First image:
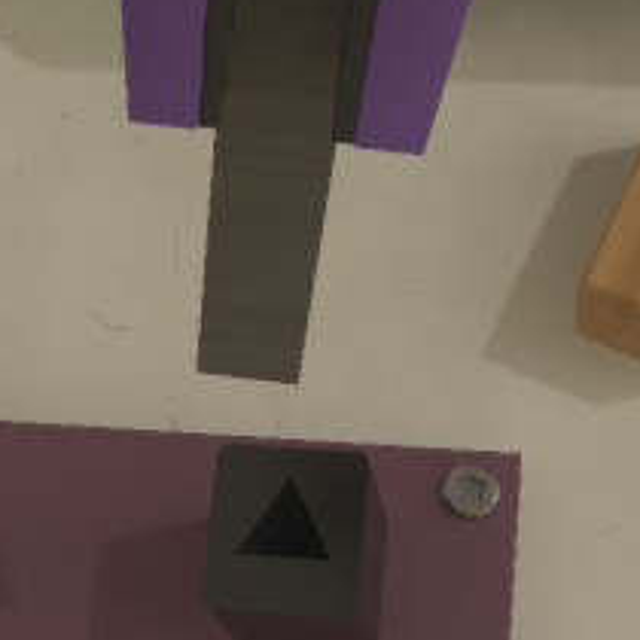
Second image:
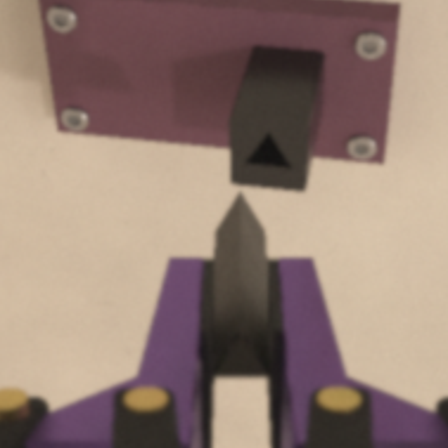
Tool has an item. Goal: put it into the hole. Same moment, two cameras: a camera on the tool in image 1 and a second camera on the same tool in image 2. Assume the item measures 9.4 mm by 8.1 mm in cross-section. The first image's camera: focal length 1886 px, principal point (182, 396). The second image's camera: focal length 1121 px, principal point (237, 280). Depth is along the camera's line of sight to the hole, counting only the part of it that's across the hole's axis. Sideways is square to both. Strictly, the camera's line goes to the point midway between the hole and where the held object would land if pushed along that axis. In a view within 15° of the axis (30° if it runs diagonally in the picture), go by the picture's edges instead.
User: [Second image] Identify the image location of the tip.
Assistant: (240, 216)

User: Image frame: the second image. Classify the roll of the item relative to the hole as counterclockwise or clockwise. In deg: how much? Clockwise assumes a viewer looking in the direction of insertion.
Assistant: counterclockwise, 1°

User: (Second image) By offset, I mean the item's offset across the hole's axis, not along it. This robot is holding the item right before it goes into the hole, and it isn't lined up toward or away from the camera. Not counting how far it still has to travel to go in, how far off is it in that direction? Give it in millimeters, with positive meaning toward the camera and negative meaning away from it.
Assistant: +8.7 mm

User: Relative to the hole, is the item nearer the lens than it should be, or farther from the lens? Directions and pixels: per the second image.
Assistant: Nearer

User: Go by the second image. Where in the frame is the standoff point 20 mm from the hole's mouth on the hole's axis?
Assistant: (252, 215)

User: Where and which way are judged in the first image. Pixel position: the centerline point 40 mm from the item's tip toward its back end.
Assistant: (286, 47)

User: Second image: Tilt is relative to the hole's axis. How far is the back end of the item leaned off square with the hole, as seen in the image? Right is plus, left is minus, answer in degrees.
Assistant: 6°

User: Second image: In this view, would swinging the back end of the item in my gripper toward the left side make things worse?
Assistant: No

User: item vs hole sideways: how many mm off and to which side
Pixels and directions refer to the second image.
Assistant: 2.1 mm, left

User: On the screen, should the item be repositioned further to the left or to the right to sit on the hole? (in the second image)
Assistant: It should be repositioned further to the right.

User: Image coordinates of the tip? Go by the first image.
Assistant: (249, 357)

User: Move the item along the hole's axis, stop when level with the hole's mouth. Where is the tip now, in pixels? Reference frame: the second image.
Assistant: (267, 119)

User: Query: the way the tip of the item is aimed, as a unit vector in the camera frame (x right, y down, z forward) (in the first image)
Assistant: [-0.04, 0.56, 0.83]

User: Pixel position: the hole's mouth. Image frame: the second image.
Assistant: (268, 154)

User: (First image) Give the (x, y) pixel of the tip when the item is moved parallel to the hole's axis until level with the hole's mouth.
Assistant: (290, 448)

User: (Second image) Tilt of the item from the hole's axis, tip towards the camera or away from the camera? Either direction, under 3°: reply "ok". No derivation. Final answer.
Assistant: away

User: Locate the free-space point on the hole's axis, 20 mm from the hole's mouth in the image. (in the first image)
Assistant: (259, 482)

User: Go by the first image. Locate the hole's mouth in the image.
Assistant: (285, 529)

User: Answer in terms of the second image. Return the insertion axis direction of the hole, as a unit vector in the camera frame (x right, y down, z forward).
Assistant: [0.18, -0.68, 0.71]

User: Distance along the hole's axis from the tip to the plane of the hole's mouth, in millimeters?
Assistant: 31.2 mm

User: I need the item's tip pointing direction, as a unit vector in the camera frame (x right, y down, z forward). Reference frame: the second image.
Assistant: [0.00, -0.43, 0.90]

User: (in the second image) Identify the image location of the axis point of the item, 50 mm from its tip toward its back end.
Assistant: (241, 349)

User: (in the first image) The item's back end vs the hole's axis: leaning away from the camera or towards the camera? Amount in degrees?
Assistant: away, 11°
